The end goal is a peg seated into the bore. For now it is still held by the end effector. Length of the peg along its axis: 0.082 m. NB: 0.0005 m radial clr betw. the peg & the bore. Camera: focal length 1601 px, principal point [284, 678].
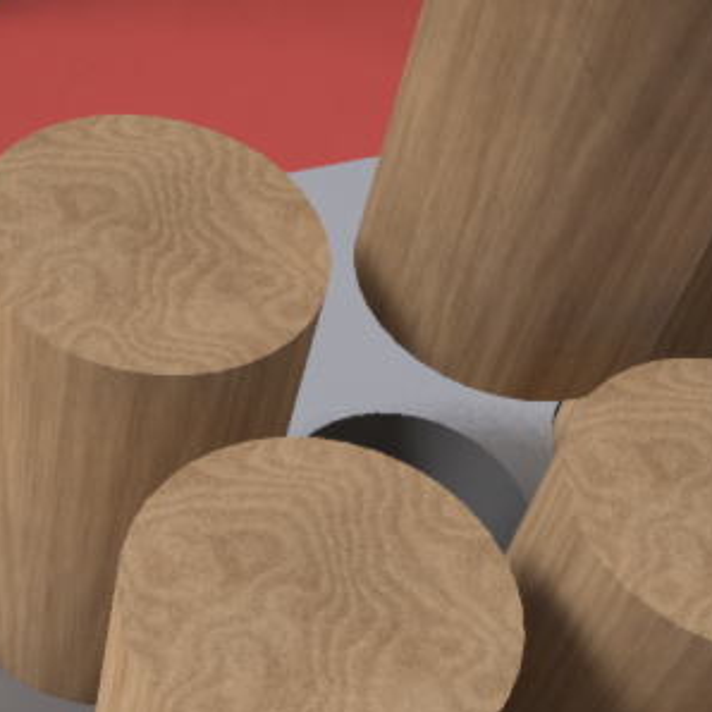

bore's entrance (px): [406, 515]
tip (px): [508, 280]
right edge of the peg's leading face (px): [655, 338]
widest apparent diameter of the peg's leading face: 316 px
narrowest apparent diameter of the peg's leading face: 214 px
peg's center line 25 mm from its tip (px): [599, 54]
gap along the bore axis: 39.1 mm
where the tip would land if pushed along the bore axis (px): [406, 530]
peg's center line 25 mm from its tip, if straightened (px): [599, 54]
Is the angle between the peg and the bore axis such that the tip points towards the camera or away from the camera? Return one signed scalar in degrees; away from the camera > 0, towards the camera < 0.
0
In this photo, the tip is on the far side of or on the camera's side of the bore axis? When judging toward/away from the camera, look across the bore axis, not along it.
camera's side
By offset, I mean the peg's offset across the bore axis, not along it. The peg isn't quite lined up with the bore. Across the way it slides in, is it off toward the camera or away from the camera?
toward
